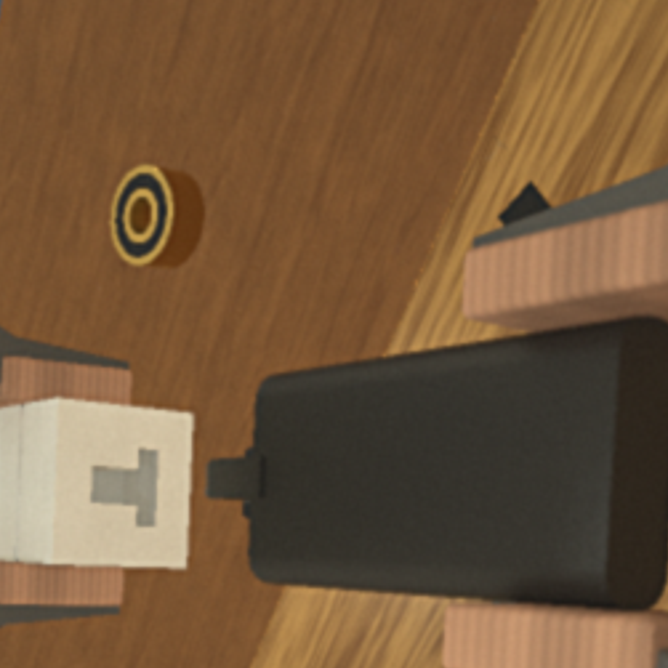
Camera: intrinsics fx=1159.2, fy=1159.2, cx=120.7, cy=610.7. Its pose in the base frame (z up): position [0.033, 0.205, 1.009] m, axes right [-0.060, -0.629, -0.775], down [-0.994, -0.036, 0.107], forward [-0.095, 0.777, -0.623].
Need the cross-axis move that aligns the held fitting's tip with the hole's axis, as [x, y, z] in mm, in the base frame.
[0.0, 0.0, 0.0]
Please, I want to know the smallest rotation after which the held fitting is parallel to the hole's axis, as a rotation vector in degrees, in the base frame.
[0, 0, 0]
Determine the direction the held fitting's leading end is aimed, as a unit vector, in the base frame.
[0.02, 0.99, -0.12]
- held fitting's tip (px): [232, 482]
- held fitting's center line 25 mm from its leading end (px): [351, 477]
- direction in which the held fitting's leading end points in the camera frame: [-0.53, -0.07, 0.84]
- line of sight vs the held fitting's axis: 37.8 degrees
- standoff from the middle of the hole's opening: 29.3 mm
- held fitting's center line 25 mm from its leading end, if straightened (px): [351, 477]
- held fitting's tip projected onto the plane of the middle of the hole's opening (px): [124, 486]
